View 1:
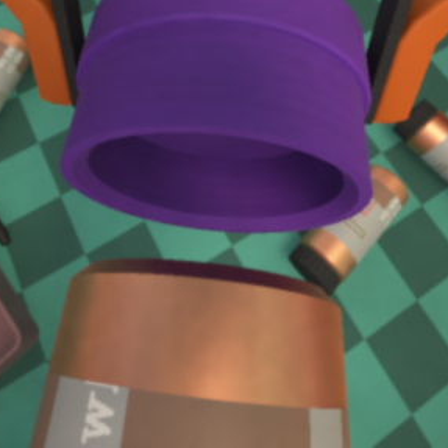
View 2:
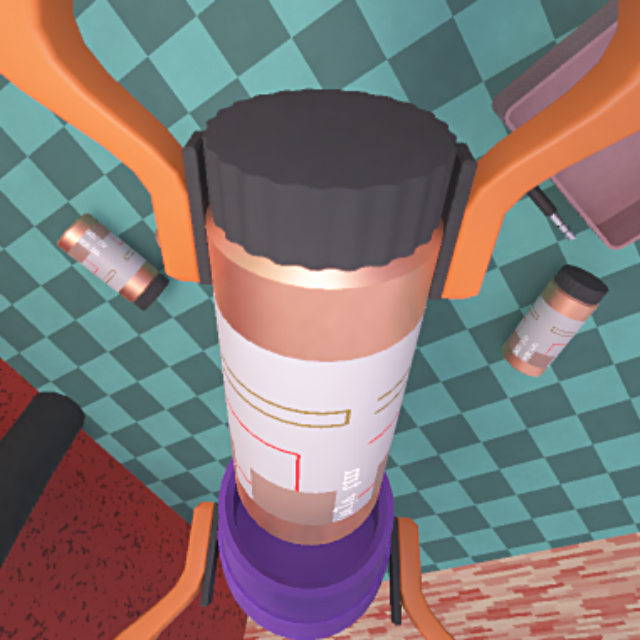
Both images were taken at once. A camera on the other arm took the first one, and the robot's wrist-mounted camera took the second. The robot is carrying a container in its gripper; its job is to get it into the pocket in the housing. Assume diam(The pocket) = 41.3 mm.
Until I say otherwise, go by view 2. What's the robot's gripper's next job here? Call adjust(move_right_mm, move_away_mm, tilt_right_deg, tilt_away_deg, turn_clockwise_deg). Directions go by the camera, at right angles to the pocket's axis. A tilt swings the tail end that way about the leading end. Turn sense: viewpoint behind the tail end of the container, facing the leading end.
adjust(0.0, 0.0, 0, 0, 0)
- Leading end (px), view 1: (204, 283)
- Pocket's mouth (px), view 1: (212, 193)
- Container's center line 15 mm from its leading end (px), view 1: (193, 412)
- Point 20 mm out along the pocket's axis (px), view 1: (199, 336)
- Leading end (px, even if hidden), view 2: (307, 470)
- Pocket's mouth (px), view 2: (306, 494)
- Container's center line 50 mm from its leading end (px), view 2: (315, 339)
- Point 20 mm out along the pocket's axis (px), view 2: (308, 456)
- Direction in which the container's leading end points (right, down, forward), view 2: [-0.01, 0.80, 0.60]
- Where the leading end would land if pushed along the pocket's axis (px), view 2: (306, 494)
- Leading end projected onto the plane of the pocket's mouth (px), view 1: (212, 193)
